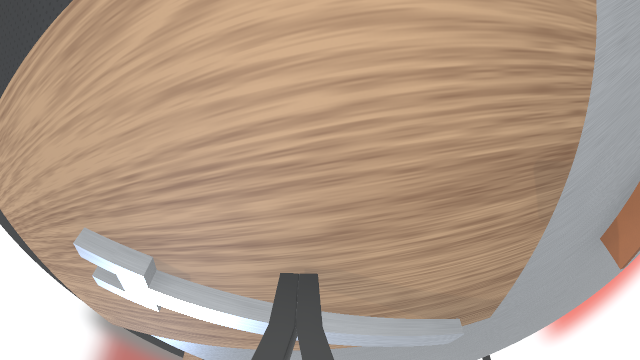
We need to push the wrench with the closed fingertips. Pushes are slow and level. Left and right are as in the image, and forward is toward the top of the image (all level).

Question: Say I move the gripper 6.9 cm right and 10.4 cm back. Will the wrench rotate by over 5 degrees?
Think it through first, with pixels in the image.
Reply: The push goes from [299, 281] to [398, 345].
In the image, it goes mostly right.
The center of mass is at [267, 319].
The push's line passes above the center of mass.
Pushing right, above the center of mass, turns it clockwise.
Answer: Yes.
